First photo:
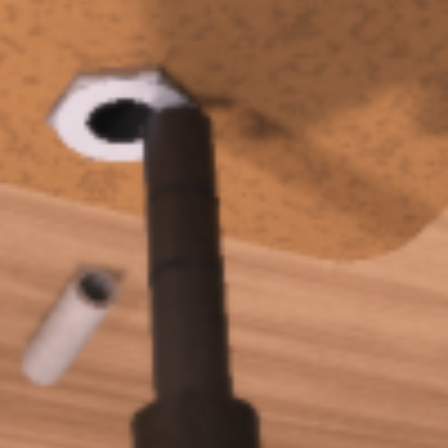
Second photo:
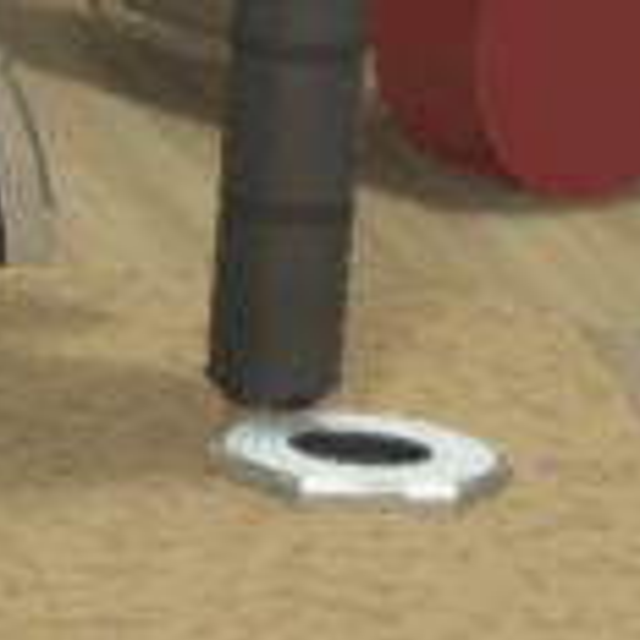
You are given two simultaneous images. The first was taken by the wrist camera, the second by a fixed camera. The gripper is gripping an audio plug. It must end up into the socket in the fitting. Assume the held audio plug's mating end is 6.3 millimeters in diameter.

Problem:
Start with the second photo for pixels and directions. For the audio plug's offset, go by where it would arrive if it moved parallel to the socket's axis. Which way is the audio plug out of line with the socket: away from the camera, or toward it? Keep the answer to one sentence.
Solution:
It is out of line away from the camera.
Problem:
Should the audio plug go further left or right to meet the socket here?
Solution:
right
